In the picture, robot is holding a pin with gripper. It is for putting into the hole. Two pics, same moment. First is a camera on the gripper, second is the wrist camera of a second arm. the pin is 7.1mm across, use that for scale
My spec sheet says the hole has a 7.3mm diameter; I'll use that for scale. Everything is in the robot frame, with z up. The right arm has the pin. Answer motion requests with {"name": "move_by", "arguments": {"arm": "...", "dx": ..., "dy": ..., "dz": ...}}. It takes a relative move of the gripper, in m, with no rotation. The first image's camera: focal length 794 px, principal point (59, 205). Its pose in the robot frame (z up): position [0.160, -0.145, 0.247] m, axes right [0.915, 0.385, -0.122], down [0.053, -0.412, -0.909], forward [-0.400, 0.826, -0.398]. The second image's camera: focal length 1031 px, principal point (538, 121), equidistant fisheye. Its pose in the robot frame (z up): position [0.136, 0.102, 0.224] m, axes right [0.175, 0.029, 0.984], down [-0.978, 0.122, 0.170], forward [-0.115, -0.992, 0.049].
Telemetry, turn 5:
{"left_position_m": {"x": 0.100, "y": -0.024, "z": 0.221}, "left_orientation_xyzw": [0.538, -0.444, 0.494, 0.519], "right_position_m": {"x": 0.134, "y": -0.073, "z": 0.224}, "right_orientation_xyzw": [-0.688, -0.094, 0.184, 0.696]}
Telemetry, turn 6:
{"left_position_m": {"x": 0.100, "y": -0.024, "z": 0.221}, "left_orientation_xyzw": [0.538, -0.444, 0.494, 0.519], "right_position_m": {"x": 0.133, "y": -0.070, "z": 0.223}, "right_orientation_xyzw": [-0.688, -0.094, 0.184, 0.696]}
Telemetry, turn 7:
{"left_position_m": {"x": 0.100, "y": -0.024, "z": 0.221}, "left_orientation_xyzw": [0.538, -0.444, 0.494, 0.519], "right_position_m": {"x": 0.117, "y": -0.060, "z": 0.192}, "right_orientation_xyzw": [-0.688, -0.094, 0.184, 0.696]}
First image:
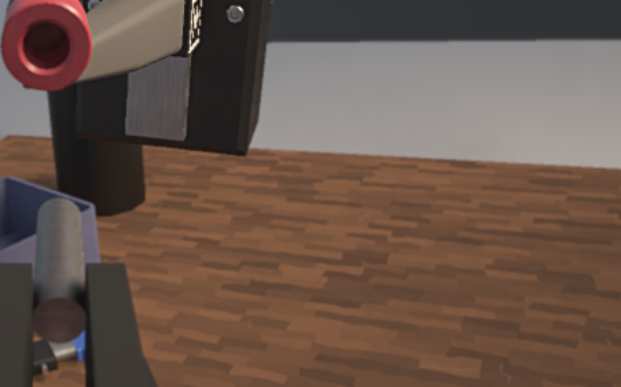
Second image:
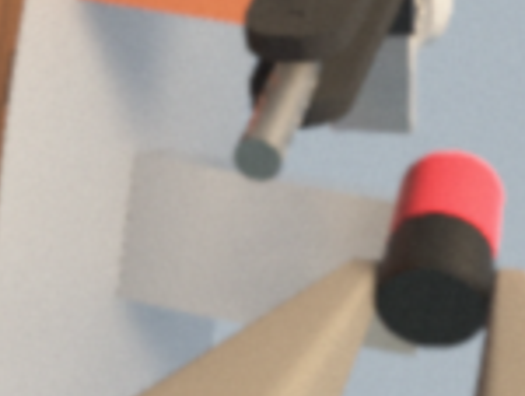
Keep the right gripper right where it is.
{"name": "move_by", "arguments": {"arm": "right", "dx": 0.000, "dy": 0.000, "dz": 0.000}}
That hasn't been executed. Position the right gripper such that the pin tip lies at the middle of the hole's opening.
{"name": "move_by", "arguments": {"arm": "right", "dx": 0.001, "dy": 0.002, "dz": 0.028}}
